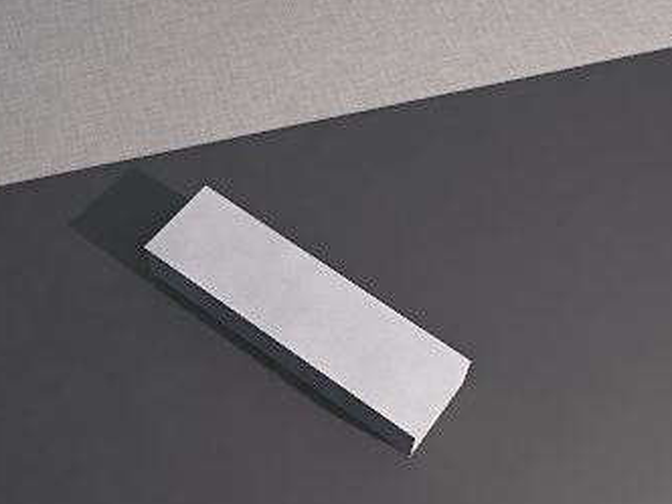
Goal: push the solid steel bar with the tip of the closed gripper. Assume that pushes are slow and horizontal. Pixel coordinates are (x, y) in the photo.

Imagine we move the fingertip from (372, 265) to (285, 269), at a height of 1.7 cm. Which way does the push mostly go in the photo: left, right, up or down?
left

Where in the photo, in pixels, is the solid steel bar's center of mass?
(303, 314)

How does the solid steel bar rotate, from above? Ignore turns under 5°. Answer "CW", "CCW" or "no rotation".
CCW
